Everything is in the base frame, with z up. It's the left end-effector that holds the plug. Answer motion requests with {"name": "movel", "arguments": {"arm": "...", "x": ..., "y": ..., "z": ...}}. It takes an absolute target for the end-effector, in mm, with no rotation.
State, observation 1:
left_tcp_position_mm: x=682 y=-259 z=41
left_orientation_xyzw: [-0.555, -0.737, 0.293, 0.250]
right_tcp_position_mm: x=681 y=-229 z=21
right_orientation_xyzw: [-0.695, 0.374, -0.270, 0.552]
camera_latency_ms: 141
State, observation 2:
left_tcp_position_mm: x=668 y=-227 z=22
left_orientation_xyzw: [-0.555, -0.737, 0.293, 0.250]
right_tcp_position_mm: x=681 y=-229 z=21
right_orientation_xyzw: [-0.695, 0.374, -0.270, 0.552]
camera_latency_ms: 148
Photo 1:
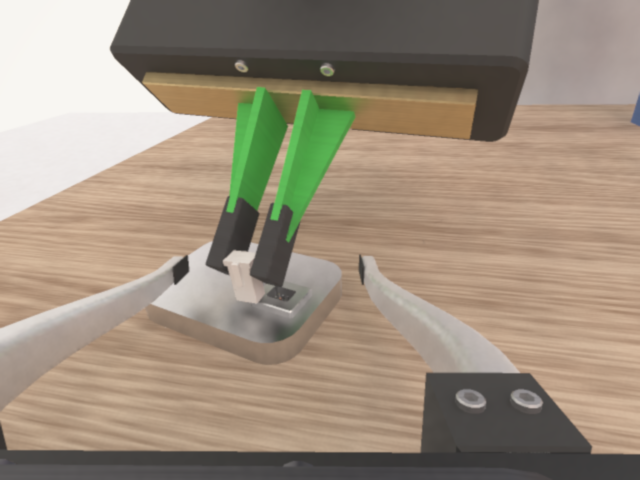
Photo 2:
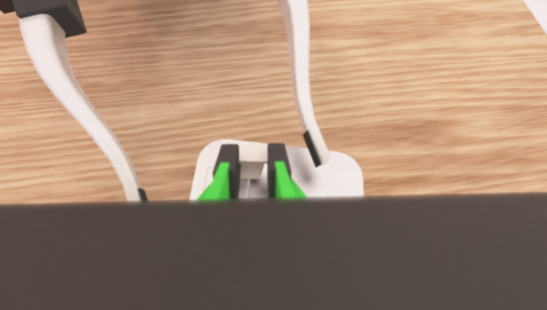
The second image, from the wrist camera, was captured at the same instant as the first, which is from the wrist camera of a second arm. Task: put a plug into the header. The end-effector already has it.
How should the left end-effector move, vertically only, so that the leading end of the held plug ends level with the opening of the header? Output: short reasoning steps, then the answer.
Now at x=668 y=-227 z=22
Move by x=0 y=0 z=-1
x: 668 + 0 = 668
y: -227 + 0 = -227
z: 22 - 1 = 21
Answer: {"name": "movel", "arguments": {"arm": "left", "x": 668, "y": -227, "z": 21}}

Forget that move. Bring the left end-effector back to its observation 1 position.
{"name": "movel", "arguments": {"arm": "left", "x": 682, "y": -259, "z": 41}}

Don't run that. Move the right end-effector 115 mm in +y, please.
{"name": "movel", "arguments": {"arm": "right", "x": 681, "y": -114, "z": 21}}
